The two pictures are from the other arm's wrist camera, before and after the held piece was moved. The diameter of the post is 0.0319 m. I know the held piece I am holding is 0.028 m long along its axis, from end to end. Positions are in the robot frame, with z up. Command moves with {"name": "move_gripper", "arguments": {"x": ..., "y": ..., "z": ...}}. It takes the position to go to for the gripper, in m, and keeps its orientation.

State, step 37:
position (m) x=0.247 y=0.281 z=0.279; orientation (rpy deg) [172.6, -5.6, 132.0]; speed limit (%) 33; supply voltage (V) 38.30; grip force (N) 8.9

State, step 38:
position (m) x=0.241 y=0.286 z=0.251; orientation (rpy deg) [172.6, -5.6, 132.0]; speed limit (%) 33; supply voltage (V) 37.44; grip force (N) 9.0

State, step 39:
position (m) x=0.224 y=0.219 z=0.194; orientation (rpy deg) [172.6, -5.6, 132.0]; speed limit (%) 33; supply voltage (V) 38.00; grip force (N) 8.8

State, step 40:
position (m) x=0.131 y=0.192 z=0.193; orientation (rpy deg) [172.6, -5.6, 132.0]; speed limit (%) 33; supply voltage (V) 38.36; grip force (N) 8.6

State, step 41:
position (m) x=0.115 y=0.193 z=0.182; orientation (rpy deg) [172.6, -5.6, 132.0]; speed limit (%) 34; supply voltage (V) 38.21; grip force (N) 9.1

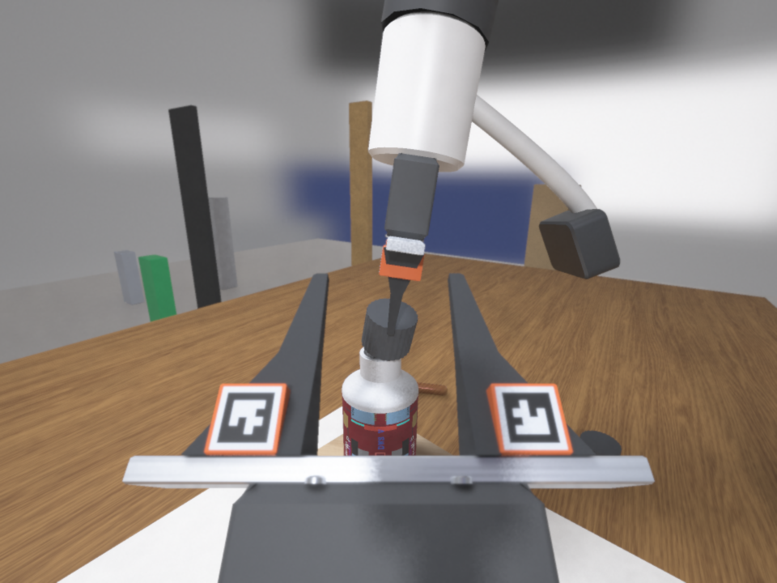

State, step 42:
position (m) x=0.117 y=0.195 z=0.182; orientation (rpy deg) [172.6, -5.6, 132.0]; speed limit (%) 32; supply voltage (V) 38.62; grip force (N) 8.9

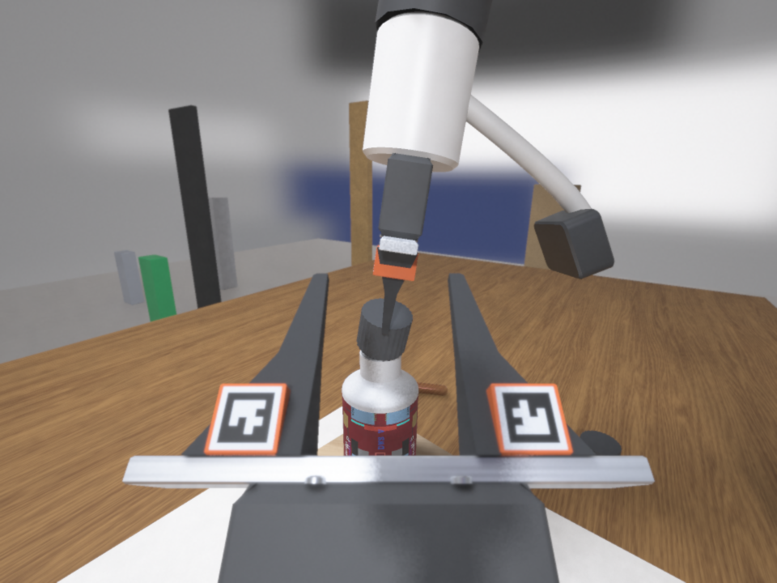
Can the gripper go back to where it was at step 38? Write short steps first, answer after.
Now at x=0.117 y=0.195 z=0.182
Move by x=0.124 y=0.091 z=0.069
x: 0.117 + 0.124 = 0.241
y: 0.195 + 0.091 = 0.286
z: 0.182 + 0.069 = 0.251
So: {"name": "move_gripper", "arguments": {"x": 0.241, "y": 0.286, "z": 0.251}}
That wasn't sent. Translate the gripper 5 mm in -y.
{"name": "move_gripper", "arguments": {"x": 0.117, "y": 0.190, "z": 0.182}}
